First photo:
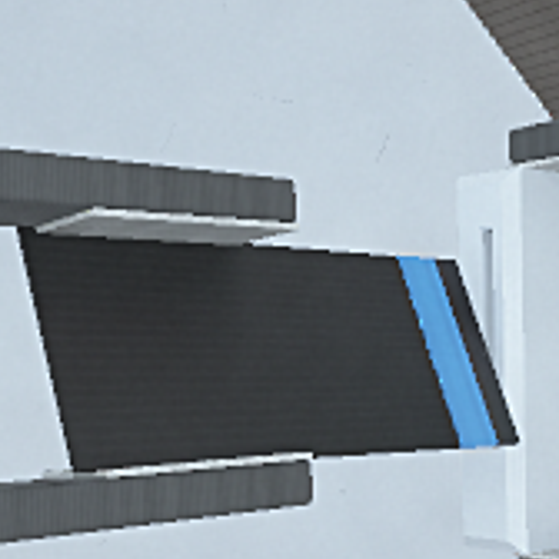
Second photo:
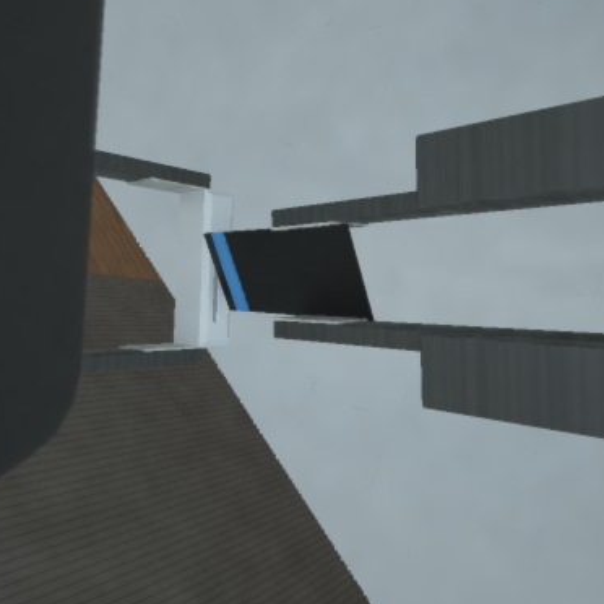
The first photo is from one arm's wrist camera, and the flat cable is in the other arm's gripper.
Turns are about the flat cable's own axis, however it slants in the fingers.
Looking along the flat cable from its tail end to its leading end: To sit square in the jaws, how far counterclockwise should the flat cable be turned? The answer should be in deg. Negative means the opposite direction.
-23

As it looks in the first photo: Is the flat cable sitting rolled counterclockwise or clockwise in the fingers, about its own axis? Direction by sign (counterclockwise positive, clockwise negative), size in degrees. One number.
23

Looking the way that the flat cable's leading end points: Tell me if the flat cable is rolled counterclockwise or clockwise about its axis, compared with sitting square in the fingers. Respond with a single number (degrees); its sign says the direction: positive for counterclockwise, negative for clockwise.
23
